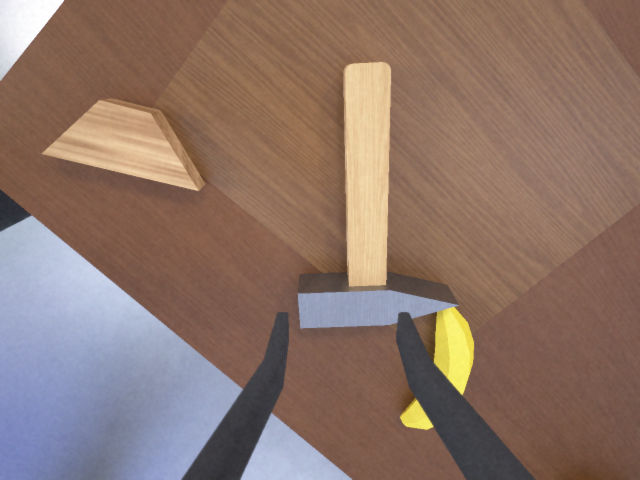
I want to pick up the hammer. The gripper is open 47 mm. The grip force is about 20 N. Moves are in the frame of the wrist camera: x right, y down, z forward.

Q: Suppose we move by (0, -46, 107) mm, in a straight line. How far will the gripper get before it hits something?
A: All the way

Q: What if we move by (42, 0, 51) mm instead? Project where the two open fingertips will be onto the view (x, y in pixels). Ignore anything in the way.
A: (369, 307) and (453, 307)

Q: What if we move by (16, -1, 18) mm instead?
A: (325, 316) and (423, 316)

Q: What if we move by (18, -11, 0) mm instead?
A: (330, 302) and (438, 302)

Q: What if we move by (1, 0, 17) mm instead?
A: (293, 318) and (391, 319)

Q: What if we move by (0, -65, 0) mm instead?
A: (288, 177) and (396, 177)

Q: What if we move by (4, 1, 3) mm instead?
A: (299, 326) and (405, 327)

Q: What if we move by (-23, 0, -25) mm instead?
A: (221, 341) and (347, 341)

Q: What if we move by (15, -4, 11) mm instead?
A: (322, 313) and (424, 313)
